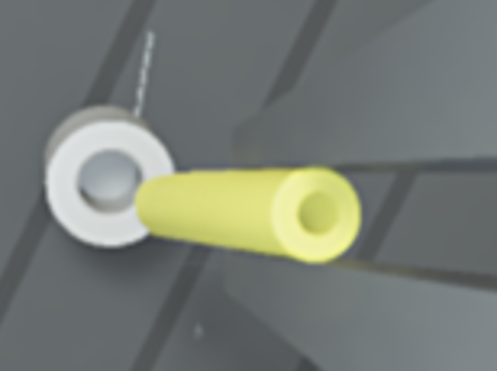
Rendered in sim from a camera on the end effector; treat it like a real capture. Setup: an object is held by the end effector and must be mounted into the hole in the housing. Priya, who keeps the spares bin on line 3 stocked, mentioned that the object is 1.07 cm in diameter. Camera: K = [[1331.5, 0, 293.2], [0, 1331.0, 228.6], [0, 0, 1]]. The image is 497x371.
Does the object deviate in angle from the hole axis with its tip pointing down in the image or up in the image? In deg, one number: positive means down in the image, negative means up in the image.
12

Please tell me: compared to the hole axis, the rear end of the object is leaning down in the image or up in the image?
Up

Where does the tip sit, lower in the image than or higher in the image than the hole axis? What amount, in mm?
2 mm higher

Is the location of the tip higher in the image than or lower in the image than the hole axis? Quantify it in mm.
2 mm higher
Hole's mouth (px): (111, 184)
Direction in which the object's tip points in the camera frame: [-0.31, -0.03, 0.95]
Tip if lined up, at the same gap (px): (123, 217)
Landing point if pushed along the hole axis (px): (148, 173)

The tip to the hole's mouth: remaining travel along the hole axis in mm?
Unclear from nearly end-on: about 10 to 37 mm. A look from the side would help.

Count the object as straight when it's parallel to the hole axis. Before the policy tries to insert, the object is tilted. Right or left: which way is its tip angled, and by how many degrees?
Left, 6 degrees

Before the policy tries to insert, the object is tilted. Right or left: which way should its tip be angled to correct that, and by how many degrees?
Right, 6 degrees
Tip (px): (164, 205)
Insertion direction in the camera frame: [-0.21, -0.25, 0.95]
